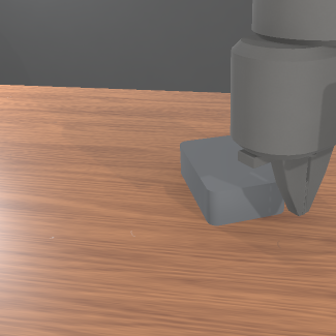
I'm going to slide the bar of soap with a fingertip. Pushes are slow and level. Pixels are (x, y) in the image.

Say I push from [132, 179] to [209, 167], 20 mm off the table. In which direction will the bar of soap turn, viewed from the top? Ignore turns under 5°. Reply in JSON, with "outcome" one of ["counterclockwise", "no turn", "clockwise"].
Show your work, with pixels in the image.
In the image, it goes mostly right.
The center of mass is at [228, 174]. Projected to the push's height, it's at [228, 165].
The push's line passes through the center of mass.
Pushing right, through the center of mass, slides it with almost no turn.
Answer: {"outcome": "no turn"}
